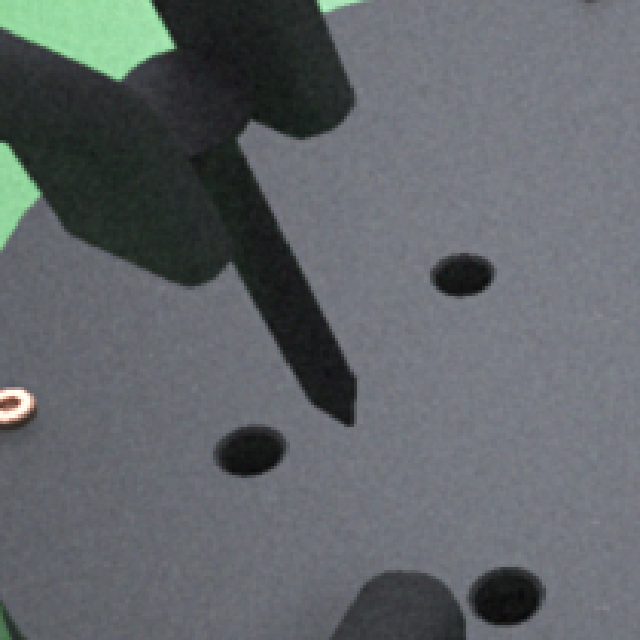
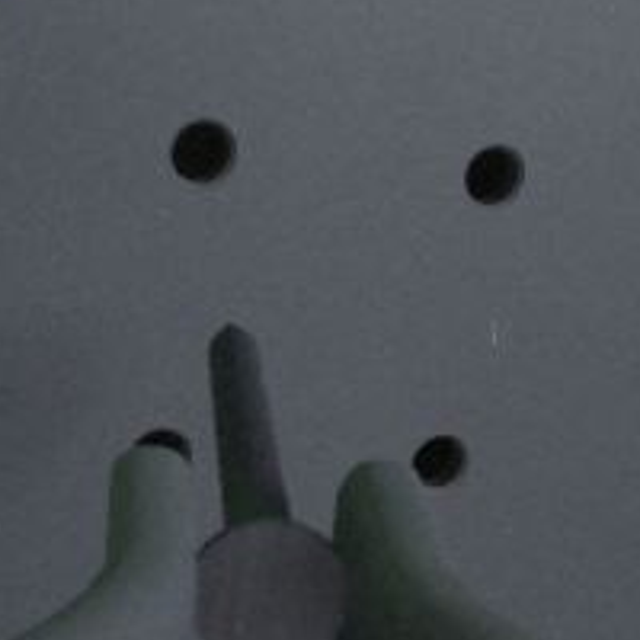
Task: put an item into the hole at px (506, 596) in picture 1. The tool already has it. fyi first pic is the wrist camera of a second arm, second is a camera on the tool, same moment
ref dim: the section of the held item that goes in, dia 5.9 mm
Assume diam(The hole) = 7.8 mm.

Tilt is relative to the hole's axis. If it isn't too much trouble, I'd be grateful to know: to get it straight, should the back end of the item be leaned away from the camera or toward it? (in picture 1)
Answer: Away

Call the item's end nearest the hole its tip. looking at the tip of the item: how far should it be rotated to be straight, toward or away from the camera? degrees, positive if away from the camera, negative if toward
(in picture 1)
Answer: -14°

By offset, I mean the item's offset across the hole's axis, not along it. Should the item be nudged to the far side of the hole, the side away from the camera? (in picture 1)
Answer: No

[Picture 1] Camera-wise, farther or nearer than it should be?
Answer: Farther

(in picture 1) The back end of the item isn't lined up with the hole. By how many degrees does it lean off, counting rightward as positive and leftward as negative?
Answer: -9°

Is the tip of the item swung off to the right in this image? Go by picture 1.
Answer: Yes.
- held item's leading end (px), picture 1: [350, 424]
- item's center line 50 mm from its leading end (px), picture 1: [220, 177]
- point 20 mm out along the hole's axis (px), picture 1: [495, 485]
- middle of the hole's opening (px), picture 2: [159, 460]
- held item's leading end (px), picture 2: [229, 325]
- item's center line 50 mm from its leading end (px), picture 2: [258, 526]
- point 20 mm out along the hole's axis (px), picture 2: [205, 525]
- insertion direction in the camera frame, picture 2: [-0.26, -0.26, 0.93]
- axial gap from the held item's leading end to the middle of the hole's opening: 14.6 mm
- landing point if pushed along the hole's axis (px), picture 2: [193, 290]
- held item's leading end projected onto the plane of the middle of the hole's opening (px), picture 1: [364, 504]
